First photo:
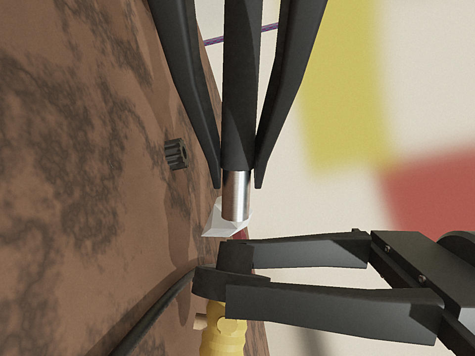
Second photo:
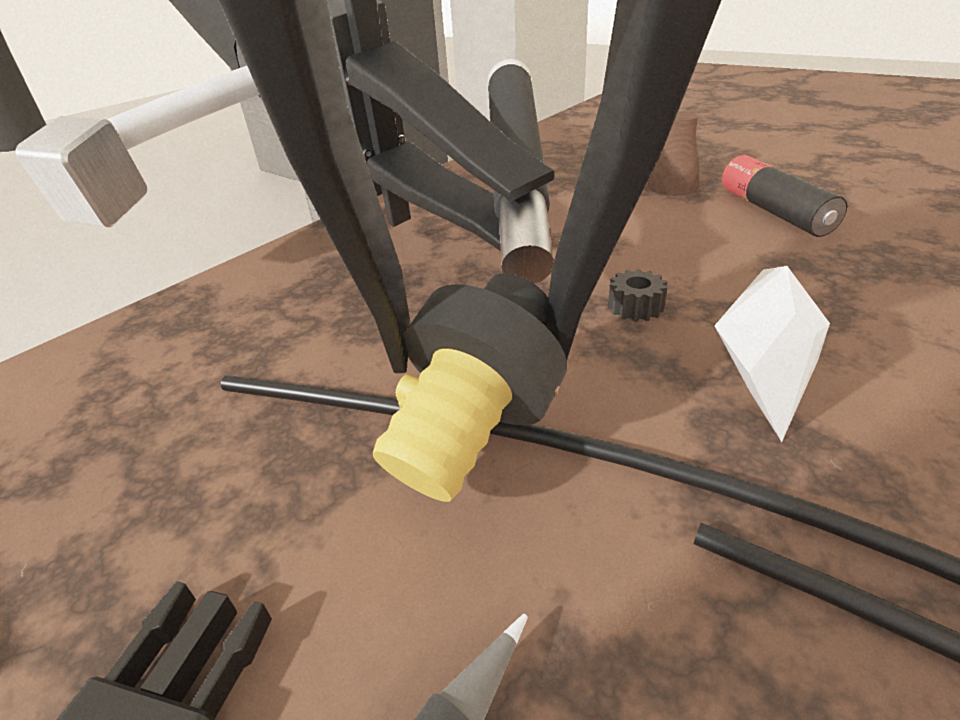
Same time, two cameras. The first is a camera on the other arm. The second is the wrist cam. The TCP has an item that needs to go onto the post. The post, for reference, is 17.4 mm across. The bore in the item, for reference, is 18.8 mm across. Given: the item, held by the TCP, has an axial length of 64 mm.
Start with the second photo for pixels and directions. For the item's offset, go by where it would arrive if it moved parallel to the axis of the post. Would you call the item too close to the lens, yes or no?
Yes
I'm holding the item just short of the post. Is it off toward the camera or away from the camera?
It's off toward the camera.
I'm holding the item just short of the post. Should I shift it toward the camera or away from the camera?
I should shift it away from the camera.
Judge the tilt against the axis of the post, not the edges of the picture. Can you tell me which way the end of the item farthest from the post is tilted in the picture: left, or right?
Left
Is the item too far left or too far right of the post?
left
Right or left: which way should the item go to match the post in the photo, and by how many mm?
Right, 3 mm
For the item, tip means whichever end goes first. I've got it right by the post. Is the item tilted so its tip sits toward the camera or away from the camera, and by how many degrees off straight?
Tip toward the camera, 5°
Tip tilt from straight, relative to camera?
5° toward the camera.
